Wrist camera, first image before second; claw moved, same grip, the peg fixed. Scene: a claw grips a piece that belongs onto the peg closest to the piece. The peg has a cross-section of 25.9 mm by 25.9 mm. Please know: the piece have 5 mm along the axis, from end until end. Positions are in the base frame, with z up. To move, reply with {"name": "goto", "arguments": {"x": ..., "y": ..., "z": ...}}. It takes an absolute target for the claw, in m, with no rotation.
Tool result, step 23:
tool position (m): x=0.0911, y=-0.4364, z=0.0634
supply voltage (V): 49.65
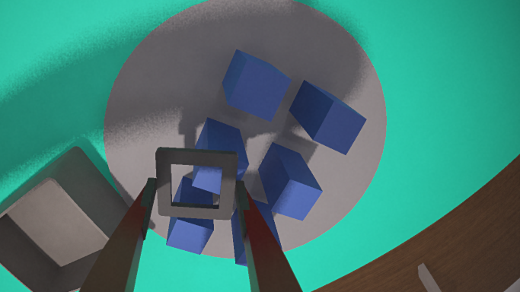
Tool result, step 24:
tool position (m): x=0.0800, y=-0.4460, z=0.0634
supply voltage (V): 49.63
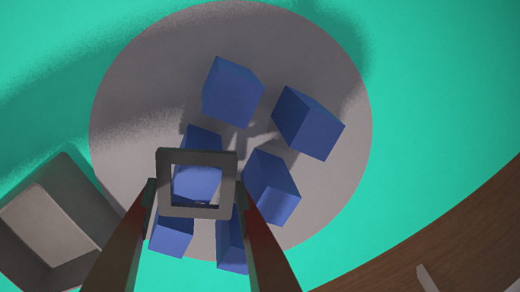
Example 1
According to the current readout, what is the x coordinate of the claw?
0.0800 m
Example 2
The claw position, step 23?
x=0.0911, y=-0.4364, z=0.0634
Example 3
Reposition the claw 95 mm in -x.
{"name": "goto", "arguments": {"x": -0.0150, "y": -0.4460, "z": 0.0634}}
